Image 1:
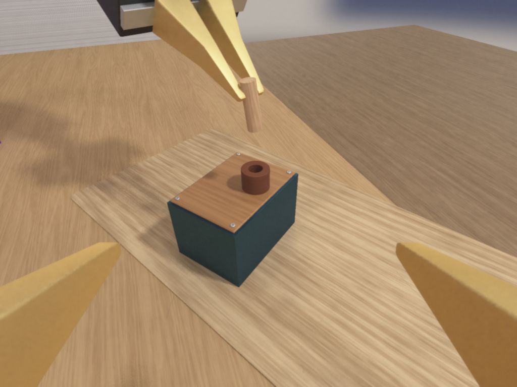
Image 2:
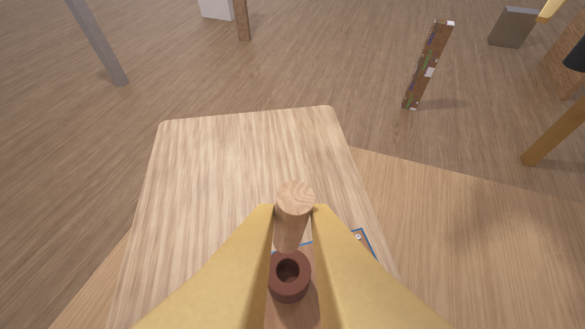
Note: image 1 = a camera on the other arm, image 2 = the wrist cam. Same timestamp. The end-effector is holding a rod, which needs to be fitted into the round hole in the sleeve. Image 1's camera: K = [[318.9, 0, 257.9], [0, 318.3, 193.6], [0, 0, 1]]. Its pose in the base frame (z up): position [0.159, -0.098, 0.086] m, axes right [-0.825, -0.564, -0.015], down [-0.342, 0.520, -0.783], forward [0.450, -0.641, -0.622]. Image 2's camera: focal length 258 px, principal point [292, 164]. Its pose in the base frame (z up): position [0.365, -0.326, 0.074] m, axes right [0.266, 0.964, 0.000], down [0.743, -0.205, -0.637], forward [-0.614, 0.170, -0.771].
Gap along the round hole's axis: 43.9 mm
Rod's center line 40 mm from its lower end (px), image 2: [294, 203]
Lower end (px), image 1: [255, 129]
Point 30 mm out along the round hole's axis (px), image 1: [254, 141]
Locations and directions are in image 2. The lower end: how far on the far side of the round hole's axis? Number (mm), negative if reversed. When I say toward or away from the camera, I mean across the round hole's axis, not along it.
+1.2
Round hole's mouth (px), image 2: [287, 270]
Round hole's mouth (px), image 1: [255, 168]
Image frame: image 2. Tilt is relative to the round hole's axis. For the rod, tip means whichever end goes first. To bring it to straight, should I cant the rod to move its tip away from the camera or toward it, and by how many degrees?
Tip toward the camera, 5°
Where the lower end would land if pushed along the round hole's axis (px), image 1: [256, 168]
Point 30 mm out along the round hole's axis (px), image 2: [287, 252]
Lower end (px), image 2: [286, 239]
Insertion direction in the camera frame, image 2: [0.00, 0.64, 0.77]
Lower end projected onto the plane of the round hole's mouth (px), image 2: [287, 268]
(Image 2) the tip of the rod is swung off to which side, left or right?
left
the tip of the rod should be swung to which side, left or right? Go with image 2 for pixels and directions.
right
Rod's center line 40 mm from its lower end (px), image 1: [248, 86]
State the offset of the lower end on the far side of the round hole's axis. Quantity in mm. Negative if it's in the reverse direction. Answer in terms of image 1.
-0.9
